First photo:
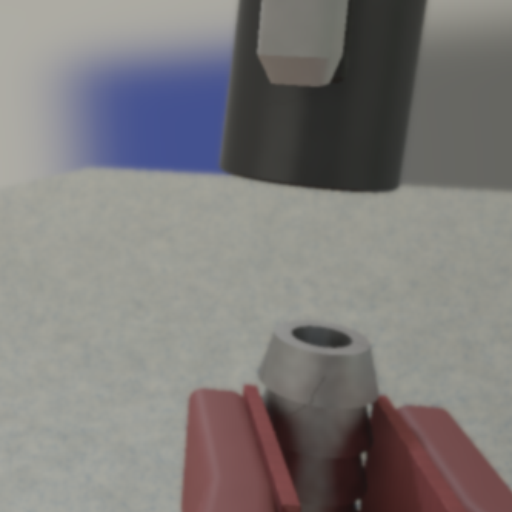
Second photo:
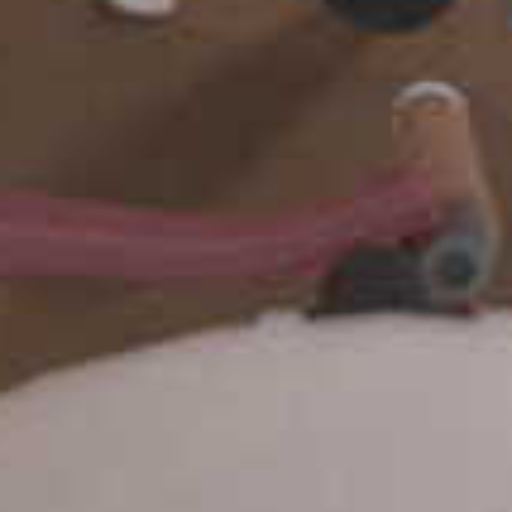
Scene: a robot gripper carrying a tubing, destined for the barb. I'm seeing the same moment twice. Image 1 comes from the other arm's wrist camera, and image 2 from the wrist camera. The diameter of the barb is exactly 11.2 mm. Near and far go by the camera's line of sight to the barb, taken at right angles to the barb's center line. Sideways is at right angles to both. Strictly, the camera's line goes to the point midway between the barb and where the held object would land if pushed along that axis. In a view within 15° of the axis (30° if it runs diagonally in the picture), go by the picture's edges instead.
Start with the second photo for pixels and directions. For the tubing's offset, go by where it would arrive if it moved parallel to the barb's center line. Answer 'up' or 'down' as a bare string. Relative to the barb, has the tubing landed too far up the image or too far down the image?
up
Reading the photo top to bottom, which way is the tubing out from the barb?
Toward the top
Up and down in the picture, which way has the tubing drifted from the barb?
Up
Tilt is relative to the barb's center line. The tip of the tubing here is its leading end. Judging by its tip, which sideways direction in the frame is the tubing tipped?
Left
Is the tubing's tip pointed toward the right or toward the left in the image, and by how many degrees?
Toward the left, 5°
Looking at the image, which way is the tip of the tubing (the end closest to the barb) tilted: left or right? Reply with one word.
left
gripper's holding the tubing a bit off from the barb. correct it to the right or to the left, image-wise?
to the right
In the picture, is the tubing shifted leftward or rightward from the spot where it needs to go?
It's shifted leftward.
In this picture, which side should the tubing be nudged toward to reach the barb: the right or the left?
It should be nudged toward the right.
